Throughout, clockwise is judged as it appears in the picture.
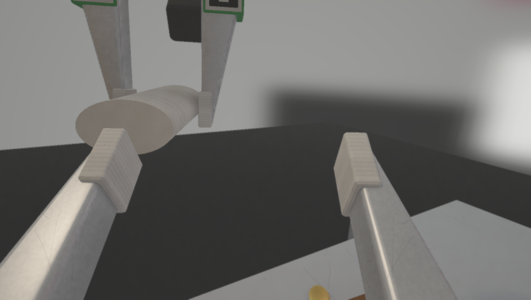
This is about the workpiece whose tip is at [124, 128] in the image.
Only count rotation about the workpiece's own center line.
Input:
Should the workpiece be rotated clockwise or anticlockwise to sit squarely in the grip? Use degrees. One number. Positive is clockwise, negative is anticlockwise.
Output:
2
